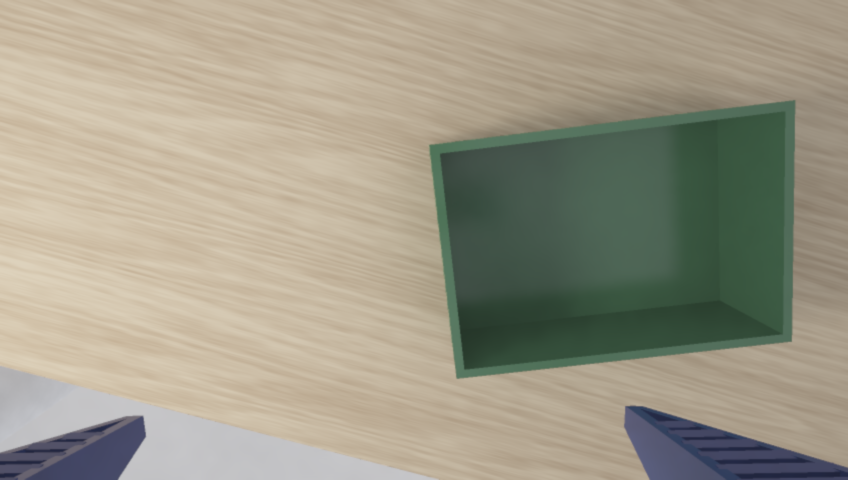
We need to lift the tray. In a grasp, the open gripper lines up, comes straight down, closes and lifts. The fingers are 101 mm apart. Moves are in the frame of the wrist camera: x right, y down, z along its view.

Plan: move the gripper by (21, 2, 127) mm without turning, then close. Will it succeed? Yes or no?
Yes
